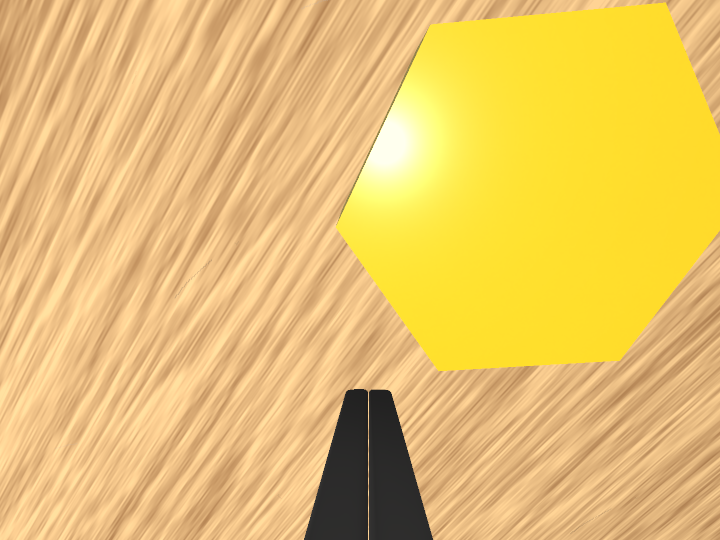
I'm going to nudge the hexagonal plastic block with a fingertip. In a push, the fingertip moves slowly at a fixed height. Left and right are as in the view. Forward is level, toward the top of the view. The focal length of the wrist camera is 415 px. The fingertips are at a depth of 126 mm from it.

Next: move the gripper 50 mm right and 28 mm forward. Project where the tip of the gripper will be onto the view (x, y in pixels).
(549, 313)

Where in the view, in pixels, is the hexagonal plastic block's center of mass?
(517, 203)

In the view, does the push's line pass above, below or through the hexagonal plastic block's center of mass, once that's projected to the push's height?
Below it

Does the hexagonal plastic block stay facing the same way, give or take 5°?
No.
